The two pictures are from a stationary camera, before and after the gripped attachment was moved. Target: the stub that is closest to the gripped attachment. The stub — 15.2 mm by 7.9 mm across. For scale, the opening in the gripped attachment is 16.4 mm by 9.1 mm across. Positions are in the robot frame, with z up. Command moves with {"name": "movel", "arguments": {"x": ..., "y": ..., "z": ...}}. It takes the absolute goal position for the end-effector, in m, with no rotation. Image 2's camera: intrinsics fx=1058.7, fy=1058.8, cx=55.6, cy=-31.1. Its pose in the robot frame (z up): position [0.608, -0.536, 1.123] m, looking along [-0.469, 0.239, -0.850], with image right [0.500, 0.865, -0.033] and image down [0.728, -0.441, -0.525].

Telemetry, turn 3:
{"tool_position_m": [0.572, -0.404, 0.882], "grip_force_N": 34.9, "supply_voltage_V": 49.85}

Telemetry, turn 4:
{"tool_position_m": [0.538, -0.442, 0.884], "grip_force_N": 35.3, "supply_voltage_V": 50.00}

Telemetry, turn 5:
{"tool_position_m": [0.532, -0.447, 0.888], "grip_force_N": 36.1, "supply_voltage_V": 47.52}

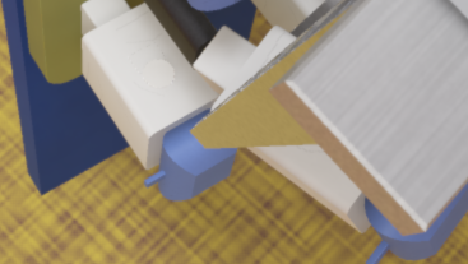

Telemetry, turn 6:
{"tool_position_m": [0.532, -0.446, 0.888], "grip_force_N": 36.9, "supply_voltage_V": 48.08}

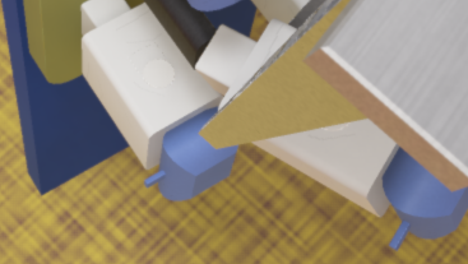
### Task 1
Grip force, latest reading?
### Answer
36.9 N
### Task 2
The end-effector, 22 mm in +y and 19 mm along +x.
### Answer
{"name": "movel", "arguments": {"x": 0.551, "y": -0.424, "z": 0.888}}
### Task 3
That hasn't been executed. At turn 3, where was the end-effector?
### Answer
[0.572, -0.404, 0.882]
